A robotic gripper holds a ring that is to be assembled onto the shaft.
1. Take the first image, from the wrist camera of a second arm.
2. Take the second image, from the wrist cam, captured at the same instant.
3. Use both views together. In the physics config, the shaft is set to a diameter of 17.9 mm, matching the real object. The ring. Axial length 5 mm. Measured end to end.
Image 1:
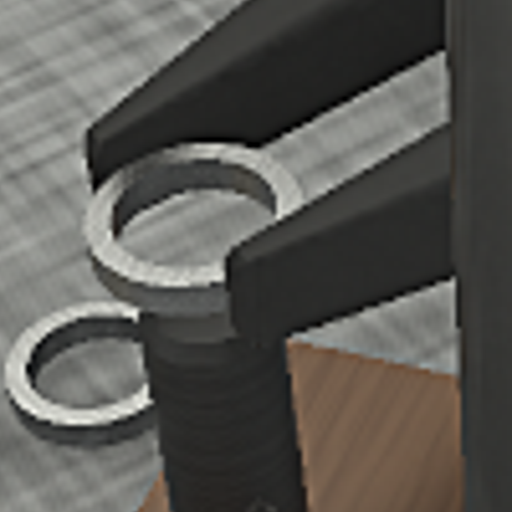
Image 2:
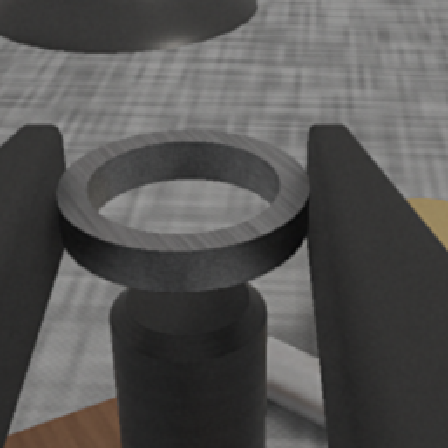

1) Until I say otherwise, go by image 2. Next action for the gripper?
It's lined up and straight, so slide it straight on.
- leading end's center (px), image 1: (198, 243)
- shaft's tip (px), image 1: (207, 304)
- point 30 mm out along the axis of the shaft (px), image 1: (177, 112)
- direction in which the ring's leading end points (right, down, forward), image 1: [0.08, 0.80, 0.59]
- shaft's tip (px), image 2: (187, 297)
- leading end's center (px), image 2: (185, 224)
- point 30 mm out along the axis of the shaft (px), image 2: (177, 43)
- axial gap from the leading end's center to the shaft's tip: 0.010 m
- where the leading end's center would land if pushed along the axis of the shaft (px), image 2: (188, 298)
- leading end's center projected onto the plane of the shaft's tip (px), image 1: (207, 303)
